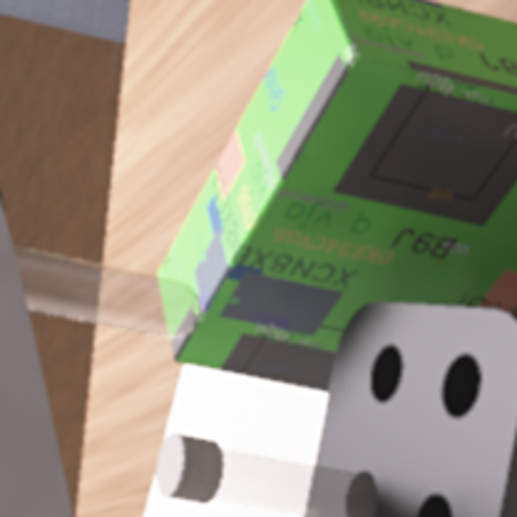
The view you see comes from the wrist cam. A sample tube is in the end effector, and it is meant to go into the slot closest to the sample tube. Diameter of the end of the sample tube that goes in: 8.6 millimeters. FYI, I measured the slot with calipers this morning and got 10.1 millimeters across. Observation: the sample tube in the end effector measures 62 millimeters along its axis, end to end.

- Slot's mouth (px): (461, 385)
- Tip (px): (197, 314)
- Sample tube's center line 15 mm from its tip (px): (102, 294)
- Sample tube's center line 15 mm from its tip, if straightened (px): (102, 294)
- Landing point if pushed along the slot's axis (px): (452, 367)
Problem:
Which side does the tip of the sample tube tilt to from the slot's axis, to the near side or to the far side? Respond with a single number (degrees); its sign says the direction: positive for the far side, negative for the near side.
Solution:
0
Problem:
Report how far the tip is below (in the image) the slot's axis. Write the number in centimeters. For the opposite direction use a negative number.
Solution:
-0.25
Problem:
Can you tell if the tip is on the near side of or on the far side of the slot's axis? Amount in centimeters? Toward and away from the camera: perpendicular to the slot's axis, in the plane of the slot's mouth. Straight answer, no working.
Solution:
0.32 cm to the far side
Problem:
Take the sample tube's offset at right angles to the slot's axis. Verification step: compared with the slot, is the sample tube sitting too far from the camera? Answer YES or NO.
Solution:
YES
